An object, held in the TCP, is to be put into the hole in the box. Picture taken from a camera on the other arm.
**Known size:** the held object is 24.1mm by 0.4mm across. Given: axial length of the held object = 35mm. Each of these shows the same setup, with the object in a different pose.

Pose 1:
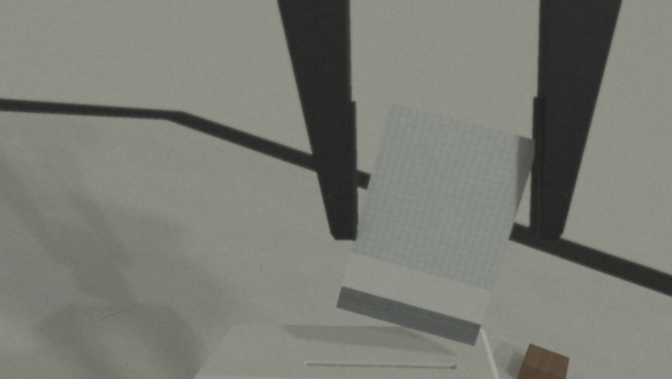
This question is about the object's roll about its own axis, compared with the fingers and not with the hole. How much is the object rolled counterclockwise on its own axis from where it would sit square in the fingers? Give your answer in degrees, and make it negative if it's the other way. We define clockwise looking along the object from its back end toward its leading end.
0
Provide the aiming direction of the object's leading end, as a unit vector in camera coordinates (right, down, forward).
[-0.24, 0.95, 0.21]

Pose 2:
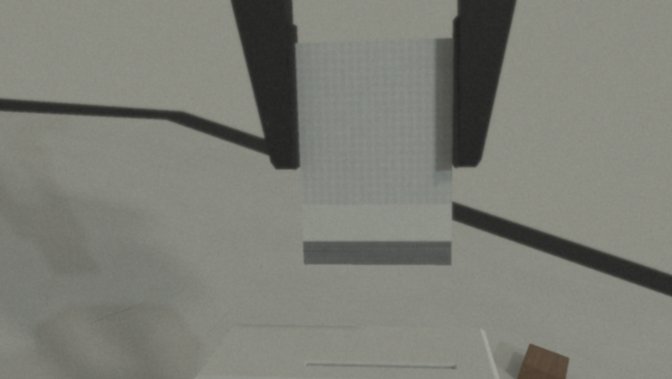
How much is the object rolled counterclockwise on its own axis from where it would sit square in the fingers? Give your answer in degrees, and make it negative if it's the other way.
0
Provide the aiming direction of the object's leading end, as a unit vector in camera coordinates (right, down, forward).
[0.03, 0.98, 0.20]

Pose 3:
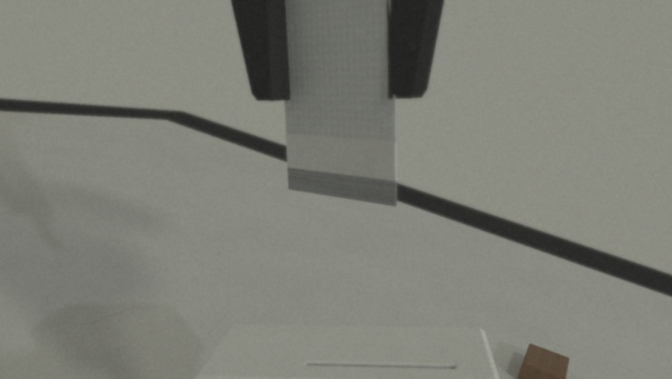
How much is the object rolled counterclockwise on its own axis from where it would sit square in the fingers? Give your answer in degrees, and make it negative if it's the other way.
-14
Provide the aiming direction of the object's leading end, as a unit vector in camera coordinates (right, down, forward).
[0.03, 0.97, 0.23]

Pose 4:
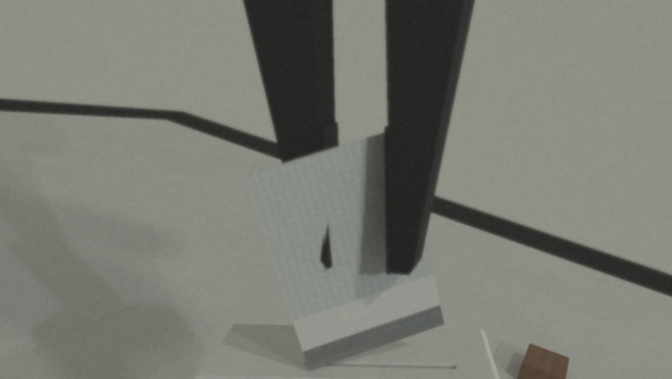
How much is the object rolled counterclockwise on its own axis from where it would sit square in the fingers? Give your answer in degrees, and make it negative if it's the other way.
33
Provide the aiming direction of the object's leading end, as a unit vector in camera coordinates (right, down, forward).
[0.24, 0.89, 0.38]

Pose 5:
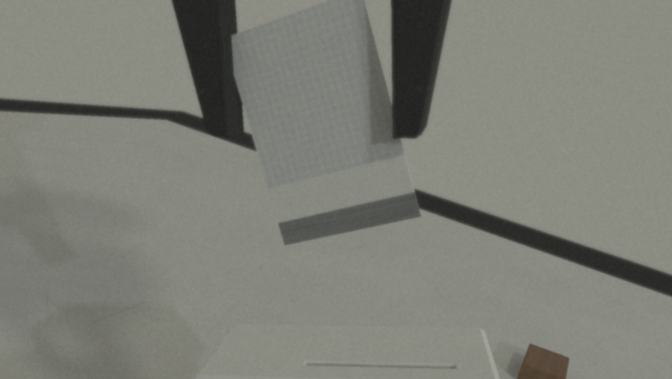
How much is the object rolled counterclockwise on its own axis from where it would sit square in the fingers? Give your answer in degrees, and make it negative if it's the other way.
0
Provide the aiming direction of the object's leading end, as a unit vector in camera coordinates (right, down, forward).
[0.27, 0.95, 0.14]

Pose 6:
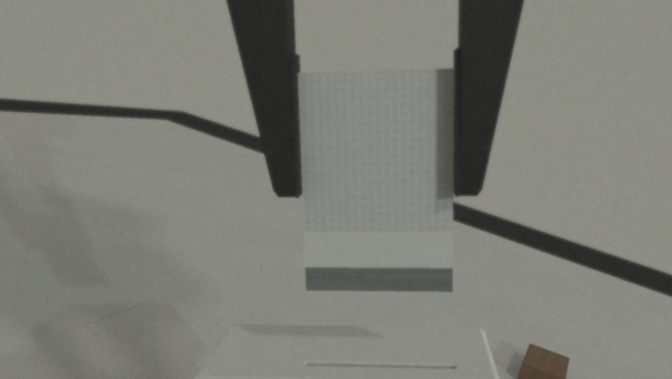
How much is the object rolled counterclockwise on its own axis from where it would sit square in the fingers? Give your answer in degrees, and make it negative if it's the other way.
0
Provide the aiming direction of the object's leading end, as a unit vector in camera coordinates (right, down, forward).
[0.03, 0.98, 0.19]

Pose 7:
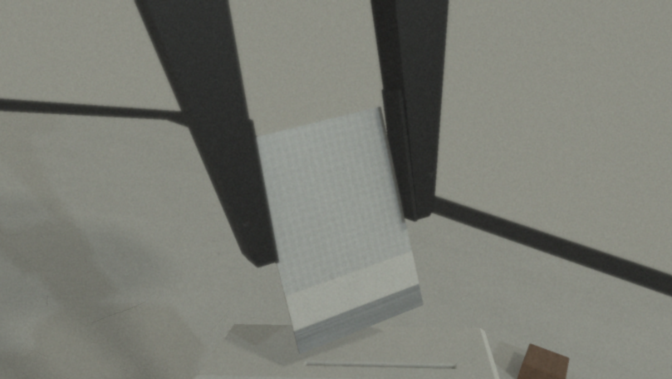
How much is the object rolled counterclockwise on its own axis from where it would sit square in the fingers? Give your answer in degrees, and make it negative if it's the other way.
0
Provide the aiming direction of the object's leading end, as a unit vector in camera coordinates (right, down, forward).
[0.22, 0.96, 0.17]

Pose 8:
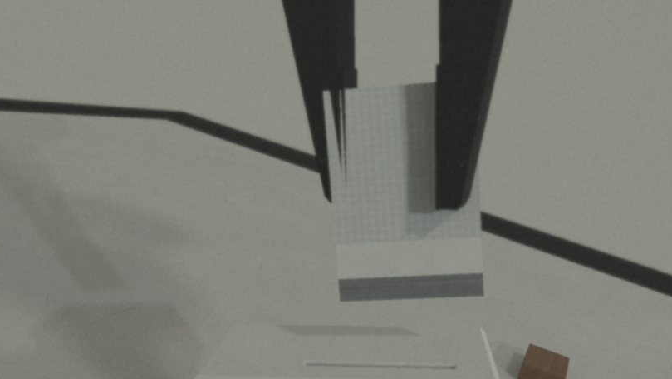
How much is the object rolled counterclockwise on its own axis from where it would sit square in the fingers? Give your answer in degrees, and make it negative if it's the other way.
19
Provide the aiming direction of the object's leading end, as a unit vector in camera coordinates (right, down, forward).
[0.08, 0.98, 0.17]
